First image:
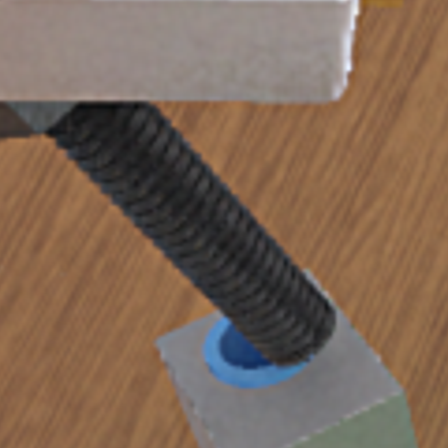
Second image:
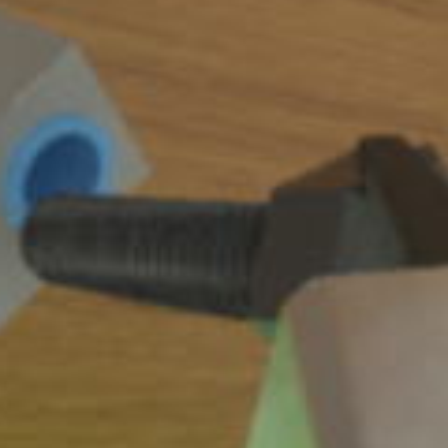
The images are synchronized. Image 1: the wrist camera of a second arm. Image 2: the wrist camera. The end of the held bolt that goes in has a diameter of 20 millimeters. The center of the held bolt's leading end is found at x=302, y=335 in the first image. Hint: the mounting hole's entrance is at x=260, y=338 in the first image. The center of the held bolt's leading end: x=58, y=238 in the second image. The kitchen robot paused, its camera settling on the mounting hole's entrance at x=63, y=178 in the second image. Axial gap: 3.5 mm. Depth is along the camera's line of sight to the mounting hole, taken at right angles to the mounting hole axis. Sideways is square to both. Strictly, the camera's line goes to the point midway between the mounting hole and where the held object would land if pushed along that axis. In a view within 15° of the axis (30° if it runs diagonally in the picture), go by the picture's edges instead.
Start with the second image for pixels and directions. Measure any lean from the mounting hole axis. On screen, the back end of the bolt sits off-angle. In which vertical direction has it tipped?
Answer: Up

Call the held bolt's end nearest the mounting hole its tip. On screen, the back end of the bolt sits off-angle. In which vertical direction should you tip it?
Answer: Down

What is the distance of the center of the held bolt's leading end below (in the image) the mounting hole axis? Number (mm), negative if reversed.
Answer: +11.1

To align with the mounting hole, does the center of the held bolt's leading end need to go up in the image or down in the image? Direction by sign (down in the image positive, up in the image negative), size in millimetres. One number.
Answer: -11.1

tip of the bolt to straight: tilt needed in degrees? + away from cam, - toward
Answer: -17°

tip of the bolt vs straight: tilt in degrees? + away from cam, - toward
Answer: +17°

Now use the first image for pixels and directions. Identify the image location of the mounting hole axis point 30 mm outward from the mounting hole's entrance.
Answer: x=226, y=237

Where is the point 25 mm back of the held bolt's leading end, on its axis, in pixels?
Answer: x=236, y=264

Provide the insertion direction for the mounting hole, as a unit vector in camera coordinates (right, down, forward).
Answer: [0.17, 0.68, 0.71]

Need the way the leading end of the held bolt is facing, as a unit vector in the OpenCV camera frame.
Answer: [0.52, 0.57, 0.64]

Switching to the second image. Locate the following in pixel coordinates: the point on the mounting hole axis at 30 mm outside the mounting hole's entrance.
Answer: x=160, y=233

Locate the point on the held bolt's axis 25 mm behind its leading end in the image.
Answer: x=126, y=247

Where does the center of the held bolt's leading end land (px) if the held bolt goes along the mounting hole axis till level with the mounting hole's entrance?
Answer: x=48, y=231

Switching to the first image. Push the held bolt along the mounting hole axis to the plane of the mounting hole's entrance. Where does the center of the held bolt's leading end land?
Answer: x=306, y=346

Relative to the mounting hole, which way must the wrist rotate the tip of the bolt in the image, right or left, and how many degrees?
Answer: Left, 21 degrees

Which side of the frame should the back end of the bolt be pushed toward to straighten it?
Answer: Right
